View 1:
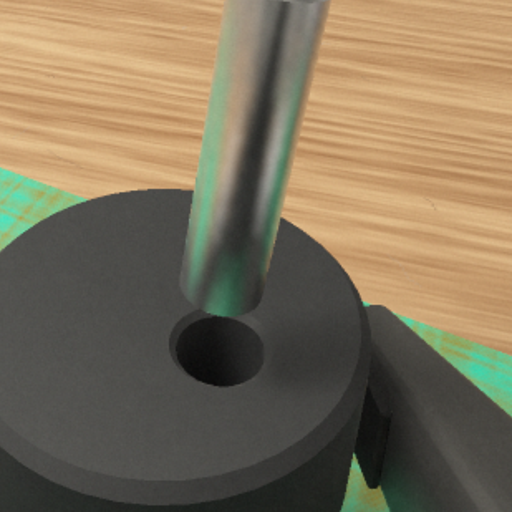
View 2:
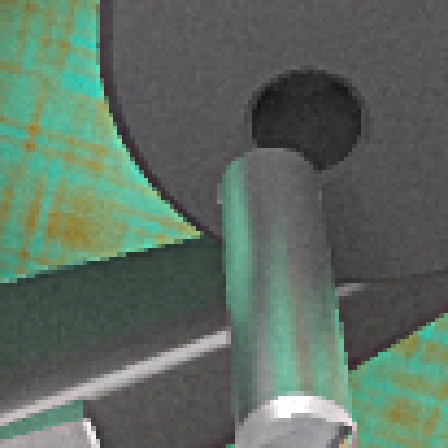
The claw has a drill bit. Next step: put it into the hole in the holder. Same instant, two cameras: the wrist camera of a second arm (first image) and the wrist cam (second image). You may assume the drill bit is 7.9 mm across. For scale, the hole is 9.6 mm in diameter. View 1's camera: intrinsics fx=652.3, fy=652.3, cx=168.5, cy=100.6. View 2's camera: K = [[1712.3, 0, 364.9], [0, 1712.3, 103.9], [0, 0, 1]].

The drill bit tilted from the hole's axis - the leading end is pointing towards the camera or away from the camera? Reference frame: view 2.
Towards
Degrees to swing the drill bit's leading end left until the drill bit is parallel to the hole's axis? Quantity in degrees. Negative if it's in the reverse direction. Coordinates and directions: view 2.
-1
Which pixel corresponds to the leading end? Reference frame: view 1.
[219, 292]
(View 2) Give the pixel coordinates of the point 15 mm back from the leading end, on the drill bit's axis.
[281, 299]
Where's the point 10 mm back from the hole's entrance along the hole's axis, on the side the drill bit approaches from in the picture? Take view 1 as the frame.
[224, 271]
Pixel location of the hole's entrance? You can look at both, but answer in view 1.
[220, 344]
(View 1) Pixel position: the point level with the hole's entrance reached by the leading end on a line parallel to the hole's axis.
[215, 370]
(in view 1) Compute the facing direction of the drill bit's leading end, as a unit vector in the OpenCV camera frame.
[-0.12, 0.89, 0.43]
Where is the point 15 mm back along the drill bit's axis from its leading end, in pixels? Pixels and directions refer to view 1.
[246, 157]
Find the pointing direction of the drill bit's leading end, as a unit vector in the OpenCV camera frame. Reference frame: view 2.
[-0.11, -0.52, 0.85]
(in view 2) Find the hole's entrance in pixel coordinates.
[306, 127]
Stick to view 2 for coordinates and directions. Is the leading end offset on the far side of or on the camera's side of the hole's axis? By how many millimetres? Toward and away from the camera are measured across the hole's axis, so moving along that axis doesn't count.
0 mm
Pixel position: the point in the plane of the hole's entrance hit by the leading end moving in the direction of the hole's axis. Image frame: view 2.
[265, 126]
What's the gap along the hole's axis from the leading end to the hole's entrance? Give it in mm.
11 mm
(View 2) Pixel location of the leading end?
[269, 183]
